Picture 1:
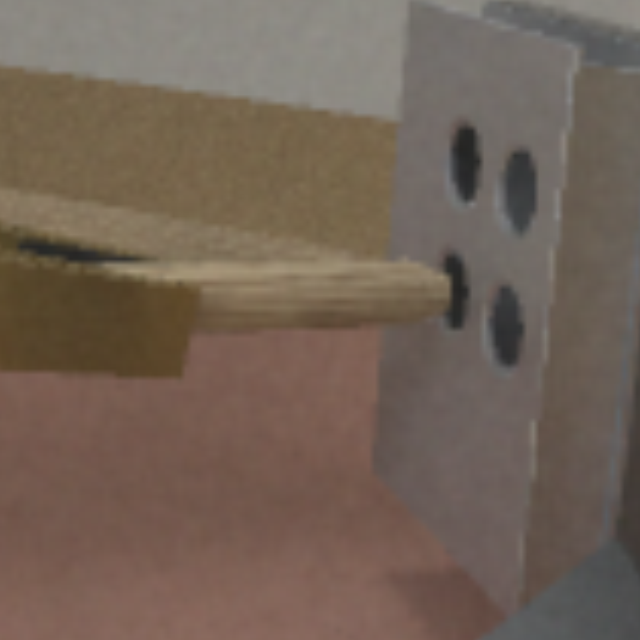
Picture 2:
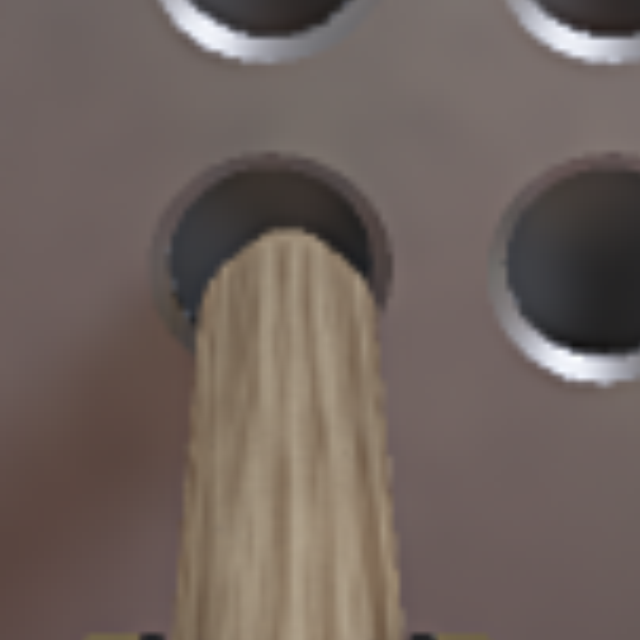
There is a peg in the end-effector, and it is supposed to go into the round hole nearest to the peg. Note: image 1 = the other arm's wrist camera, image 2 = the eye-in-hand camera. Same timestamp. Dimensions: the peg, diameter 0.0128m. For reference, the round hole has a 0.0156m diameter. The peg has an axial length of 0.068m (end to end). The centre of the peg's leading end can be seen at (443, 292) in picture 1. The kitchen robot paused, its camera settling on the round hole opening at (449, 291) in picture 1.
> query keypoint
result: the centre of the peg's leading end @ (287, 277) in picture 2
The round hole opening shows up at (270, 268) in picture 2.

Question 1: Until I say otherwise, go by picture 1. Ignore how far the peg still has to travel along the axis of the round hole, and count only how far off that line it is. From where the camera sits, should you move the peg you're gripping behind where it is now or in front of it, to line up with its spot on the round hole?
Behind
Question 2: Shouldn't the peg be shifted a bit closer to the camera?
No
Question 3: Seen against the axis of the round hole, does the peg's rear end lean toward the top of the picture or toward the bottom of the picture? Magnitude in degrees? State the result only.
0°
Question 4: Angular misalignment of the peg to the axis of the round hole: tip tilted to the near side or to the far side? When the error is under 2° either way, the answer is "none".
none
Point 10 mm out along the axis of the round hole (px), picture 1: (402, 292)
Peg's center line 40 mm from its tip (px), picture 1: (246, 296)
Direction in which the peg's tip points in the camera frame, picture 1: [0.91, -0.04, 0.42]
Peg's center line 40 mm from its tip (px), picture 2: (287, 584)
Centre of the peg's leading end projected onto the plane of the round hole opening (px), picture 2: (287, 267)
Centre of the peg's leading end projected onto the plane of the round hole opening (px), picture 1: (452, 292)
